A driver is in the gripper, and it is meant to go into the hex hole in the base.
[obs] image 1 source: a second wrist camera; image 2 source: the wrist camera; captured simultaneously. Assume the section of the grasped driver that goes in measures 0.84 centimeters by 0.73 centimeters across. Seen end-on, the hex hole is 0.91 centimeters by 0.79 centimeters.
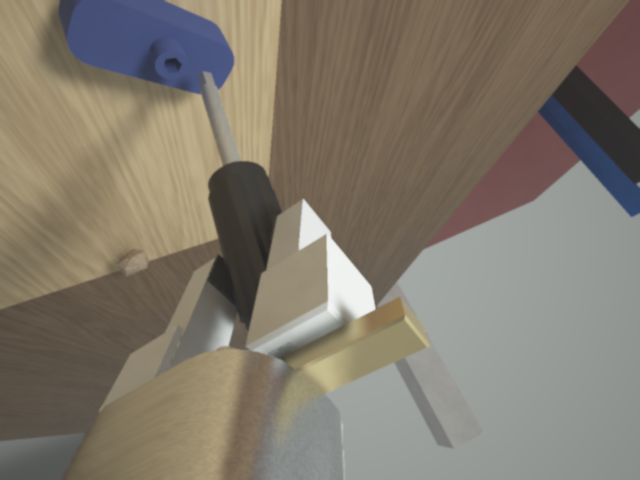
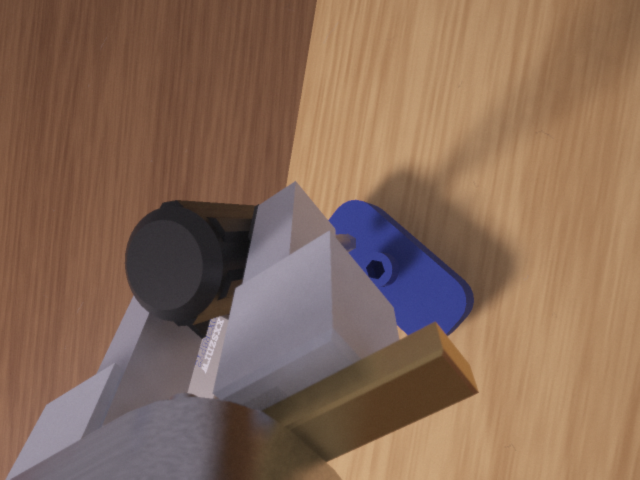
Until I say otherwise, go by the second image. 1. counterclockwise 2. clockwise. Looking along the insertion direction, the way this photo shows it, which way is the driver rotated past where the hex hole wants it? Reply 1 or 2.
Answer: 2
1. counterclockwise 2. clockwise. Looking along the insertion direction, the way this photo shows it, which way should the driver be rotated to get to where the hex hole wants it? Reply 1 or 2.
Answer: 1
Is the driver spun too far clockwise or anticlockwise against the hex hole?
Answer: clockwise
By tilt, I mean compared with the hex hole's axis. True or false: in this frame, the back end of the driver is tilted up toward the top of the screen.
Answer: False
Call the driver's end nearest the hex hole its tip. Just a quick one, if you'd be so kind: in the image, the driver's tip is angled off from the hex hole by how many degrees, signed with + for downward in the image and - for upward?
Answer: -4.6°
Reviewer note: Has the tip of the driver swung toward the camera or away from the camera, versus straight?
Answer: The tip has swung 6.0° away from the camera.
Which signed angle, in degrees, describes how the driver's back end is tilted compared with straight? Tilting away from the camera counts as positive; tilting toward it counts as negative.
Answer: -6.0°
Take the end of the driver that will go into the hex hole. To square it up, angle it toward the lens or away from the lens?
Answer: Toward the lens
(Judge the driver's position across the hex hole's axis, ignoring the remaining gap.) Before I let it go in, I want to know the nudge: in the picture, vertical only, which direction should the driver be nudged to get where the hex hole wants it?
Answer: Down
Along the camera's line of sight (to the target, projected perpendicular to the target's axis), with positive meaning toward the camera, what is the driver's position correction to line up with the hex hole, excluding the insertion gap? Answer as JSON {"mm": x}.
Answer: {"mm": 13.5}
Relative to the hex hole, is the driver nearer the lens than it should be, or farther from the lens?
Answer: Farther
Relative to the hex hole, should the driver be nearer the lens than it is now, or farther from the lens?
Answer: Nearer
